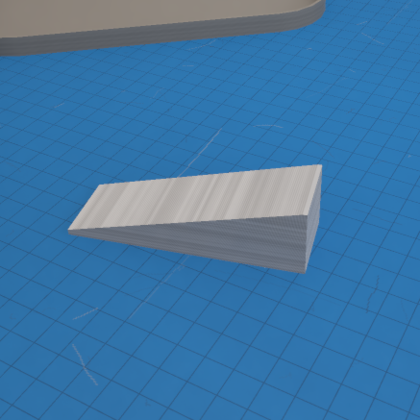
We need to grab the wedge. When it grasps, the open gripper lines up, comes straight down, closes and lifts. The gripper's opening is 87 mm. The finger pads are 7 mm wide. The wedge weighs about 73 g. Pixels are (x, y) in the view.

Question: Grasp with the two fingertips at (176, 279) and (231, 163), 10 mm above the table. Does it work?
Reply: Yes.
